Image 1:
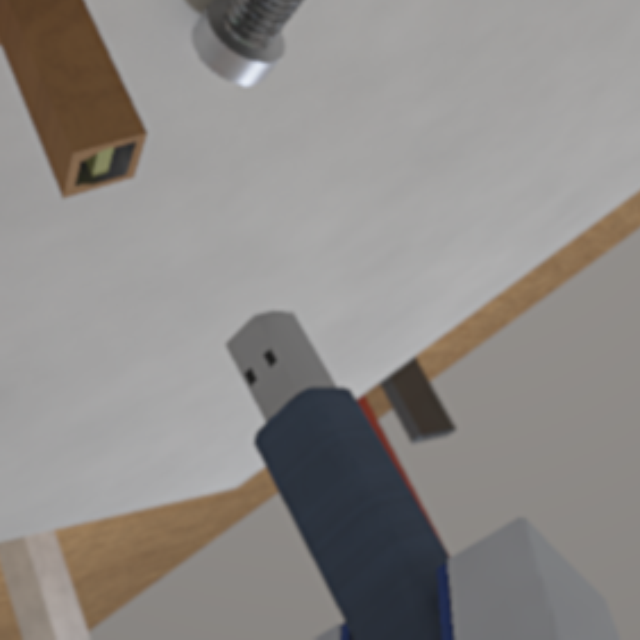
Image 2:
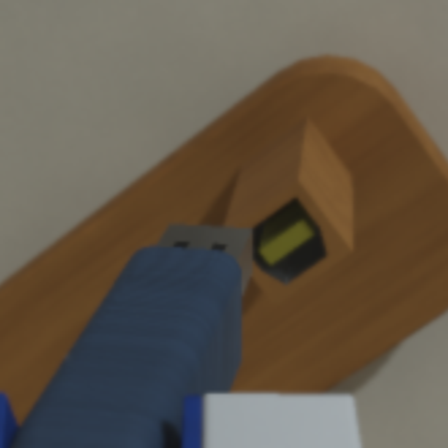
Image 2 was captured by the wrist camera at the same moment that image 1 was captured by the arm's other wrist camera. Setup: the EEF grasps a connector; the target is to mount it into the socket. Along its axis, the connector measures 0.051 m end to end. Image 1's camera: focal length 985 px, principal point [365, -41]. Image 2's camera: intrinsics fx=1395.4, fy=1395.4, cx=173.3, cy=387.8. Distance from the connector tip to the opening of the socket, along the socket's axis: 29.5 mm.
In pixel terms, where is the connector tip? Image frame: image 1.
[255, 329]

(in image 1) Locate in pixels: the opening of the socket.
[105, 166]

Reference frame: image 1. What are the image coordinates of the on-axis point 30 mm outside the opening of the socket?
[191, 363]

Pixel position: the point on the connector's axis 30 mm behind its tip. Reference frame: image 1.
[380, 555]

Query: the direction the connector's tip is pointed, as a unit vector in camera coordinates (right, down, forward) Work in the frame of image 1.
[-0.53, -0.62, 0.58]

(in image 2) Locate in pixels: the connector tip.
[211, 261]

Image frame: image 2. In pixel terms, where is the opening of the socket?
[286, 244]

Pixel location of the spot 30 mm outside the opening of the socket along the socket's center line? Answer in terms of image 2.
[273, 333]

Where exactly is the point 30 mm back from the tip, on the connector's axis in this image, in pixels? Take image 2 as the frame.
[139, 402]

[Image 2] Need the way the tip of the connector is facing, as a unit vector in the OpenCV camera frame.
[0.21, -0.44, 0.87]

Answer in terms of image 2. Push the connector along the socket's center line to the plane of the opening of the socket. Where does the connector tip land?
[234, 185]

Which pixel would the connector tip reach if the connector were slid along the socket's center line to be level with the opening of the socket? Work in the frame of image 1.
[166, 146]

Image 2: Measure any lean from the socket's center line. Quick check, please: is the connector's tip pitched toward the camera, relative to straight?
Yes

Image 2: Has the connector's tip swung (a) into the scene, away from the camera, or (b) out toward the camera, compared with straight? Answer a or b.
b

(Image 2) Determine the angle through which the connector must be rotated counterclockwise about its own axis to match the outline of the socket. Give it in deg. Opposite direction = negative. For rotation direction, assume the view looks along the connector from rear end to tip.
+38

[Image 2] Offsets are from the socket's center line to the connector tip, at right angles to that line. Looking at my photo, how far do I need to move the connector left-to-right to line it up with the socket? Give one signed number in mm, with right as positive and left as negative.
+7.3 mm

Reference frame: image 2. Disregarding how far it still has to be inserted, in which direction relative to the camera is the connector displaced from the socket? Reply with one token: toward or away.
toward

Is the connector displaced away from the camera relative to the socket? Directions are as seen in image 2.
No

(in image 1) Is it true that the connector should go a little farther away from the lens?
No

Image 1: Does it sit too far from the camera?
Yes.
